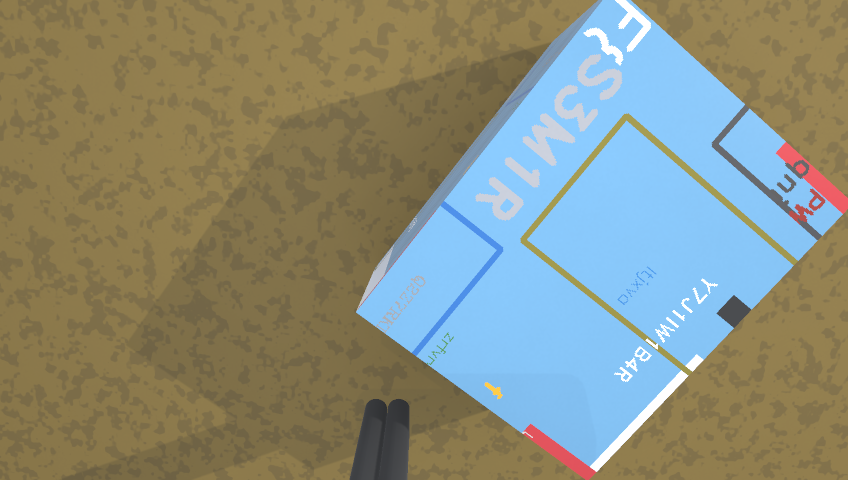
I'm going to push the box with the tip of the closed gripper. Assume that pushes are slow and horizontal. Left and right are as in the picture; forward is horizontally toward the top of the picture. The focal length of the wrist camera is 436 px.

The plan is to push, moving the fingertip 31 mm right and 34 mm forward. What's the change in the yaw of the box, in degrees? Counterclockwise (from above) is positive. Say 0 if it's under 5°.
0

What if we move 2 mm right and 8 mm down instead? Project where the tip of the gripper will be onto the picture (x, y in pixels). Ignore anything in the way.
[395, 402]
